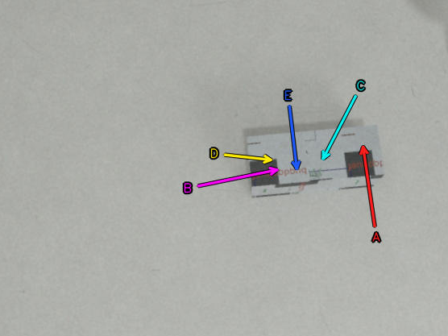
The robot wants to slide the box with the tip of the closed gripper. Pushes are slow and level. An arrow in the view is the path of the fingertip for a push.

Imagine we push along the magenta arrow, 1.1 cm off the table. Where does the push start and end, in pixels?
From (198, 185) to (276, 169)

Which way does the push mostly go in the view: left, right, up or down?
right

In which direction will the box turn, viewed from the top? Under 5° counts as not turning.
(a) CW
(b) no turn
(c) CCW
b
